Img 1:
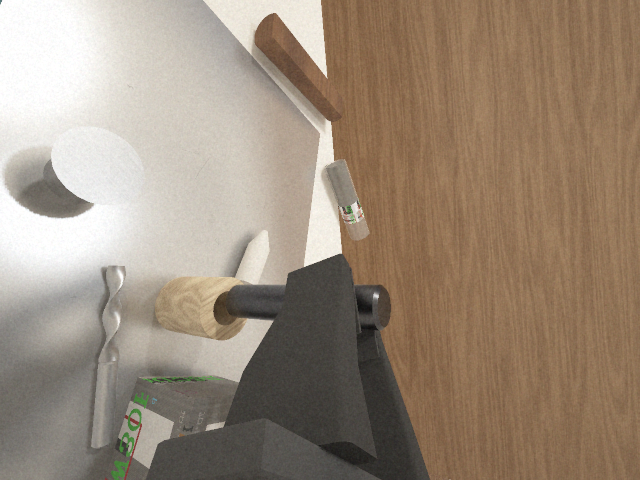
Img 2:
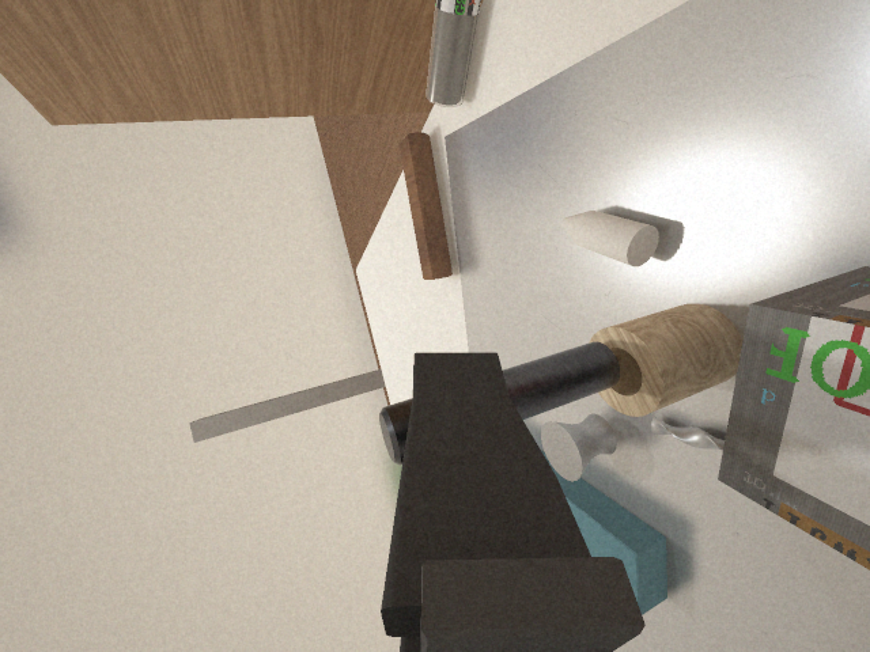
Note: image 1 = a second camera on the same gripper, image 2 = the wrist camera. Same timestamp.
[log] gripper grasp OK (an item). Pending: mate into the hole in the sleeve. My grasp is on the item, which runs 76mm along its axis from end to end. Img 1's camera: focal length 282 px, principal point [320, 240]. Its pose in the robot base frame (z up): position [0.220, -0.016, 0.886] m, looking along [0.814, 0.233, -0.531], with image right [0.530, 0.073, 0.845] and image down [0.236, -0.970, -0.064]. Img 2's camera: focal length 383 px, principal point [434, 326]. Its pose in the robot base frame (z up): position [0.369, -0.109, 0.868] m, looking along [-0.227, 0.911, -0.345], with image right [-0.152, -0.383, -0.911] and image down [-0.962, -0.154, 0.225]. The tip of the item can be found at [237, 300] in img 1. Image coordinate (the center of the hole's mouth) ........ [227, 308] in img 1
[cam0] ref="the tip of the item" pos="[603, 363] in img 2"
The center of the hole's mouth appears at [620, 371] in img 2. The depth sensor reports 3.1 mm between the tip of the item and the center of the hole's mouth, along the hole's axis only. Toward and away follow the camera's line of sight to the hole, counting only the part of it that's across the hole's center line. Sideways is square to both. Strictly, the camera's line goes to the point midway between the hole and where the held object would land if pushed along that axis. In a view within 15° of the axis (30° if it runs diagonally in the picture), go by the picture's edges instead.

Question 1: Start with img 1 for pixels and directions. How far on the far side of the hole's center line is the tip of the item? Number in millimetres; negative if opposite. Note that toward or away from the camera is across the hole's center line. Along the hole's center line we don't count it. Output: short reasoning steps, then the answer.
Img 1: tip at [237, 300], hole at [227, 308]
Img 2: tip at [603, 363], hole at [620, 371]
Let g be the gap along the axis, d the offset away from img 1's camera, and s the offset downward in img 1
s ≈ -3.9 mm
In img 1 it looks 3.9 mm out along the axis: 0.65 g + 0.76 d + 0.02 s = 3.9
In img 2 it looks 3.6 mm out along the axis: 0.73 g - 0.35 d - 0.58 s = 3.6
Solving: g = 3.1 mm, d = 2.6 mm
So: 2.6

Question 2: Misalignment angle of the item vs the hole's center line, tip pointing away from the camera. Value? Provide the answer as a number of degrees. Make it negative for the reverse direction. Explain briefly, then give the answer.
Tip at [237, 300]
50 mm back along its center line: [322, 304]
If it were straight, that would be at [322, 307]
The difference has a component of 0.6 px toward the camera
At about 1.3 px/mm, that's 0.6 / 1.3 = 0.5 mm
Its tail end leans asin(0.5 / 50) = 1° that way, so its tip points away from the camera
So: 1

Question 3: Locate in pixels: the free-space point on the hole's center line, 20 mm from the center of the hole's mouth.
[257, 310]

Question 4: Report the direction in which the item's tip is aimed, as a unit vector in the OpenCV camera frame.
[-0.84, 0.08, 0.53]

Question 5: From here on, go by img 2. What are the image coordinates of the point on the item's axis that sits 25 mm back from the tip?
[542, 384]

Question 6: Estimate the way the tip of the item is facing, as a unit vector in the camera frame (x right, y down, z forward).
[0.92, -0.23, 0.33]

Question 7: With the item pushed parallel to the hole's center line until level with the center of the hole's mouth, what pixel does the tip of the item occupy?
[610, 361]

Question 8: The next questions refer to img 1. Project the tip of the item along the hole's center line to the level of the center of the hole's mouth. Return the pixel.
[232, 300]

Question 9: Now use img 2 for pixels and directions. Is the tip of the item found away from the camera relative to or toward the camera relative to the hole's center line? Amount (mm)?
away, 2.0 mm

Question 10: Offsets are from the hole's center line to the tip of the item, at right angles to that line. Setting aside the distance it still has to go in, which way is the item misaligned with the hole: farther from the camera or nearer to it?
Farther
